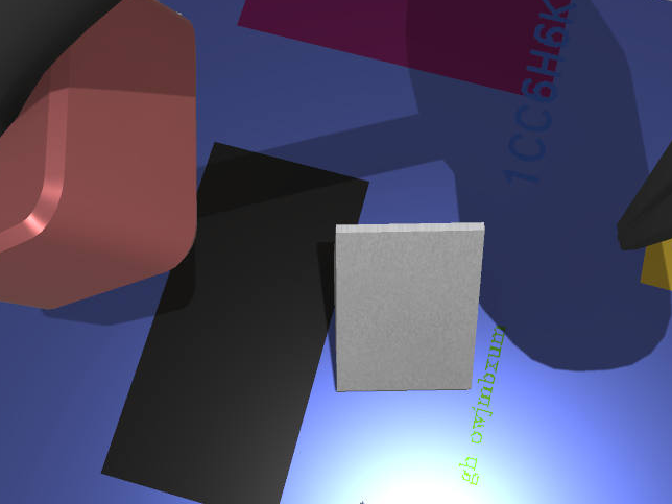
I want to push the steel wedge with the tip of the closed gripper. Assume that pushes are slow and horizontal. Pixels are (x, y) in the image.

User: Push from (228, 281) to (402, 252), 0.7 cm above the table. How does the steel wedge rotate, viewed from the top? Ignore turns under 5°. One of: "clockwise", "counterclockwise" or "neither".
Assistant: clockwise
